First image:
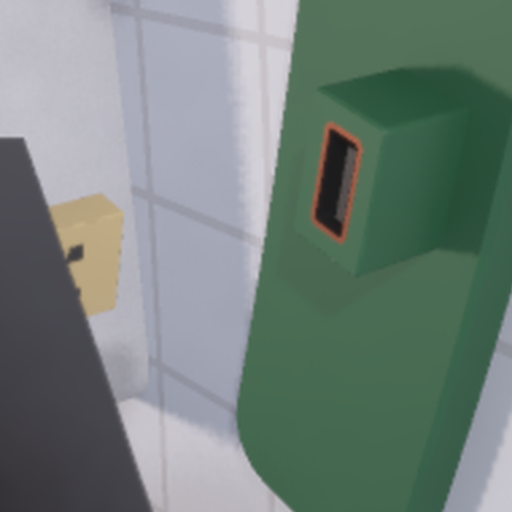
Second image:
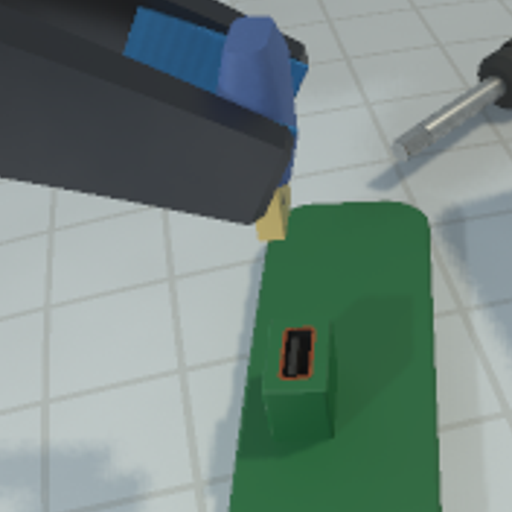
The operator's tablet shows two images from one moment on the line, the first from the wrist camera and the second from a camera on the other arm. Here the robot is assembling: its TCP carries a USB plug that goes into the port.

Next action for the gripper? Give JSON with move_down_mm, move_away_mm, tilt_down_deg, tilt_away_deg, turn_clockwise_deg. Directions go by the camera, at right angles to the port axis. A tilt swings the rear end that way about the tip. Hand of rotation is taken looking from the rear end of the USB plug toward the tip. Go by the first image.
{"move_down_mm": -0.1, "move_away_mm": 0.0, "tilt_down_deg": 0, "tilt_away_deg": 0, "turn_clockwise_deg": 0}
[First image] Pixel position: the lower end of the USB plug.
(109, 250)
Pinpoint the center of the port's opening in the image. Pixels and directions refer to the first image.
(335, 183)
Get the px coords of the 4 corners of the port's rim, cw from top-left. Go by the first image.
(330, 126), (358, 145), (341, 239), (314, 218)
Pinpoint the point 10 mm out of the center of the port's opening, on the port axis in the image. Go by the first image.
(270, 202)
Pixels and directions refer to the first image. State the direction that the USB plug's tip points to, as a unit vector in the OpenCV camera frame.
[0.89, -0.26, 0.37]
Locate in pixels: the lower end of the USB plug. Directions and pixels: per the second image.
(275, 219)
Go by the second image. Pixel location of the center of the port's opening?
(297, 352)
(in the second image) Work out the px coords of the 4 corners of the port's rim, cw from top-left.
(287, 330), (312, 329), (308, 376), (281, 377)
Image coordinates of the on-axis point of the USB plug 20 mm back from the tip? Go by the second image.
(260, 116)
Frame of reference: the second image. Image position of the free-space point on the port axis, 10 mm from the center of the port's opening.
(291, 314)
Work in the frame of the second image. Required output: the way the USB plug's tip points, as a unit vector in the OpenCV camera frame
[0.00, 0.66, 0.75]
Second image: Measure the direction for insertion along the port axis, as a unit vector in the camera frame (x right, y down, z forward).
[0.00, 0.66, 0.75]
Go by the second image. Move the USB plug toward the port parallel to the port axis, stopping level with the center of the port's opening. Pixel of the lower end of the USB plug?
(296, 352)
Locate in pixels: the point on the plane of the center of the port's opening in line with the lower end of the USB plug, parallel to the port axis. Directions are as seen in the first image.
(336, 184)
